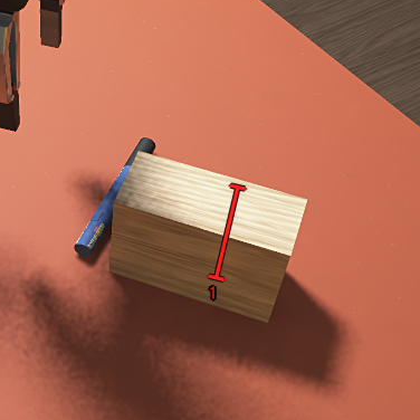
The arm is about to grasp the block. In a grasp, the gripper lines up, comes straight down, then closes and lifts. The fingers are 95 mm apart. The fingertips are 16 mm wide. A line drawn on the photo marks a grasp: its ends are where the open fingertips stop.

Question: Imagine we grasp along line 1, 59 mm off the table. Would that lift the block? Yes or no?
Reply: Yes
